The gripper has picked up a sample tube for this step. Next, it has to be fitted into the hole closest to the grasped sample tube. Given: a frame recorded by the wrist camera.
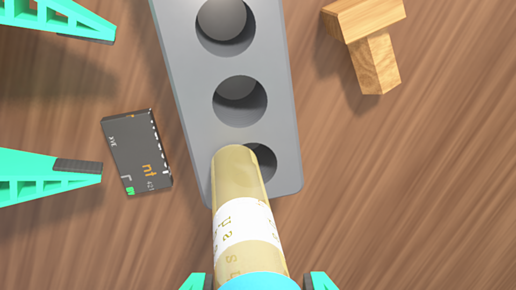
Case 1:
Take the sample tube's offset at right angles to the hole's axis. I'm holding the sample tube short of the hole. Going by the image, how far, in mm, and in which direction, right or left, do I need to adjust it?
8.5 mm, right
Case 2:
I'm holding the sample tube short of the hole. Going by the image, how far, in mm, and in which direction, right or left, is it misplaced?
8.5 mm, left
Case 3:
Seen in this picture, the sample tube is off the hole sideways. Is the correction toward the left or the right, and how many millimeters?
Toward the right, 8.5 mm
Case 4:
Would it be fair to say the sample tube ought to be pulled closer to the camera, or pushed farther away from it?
pushed
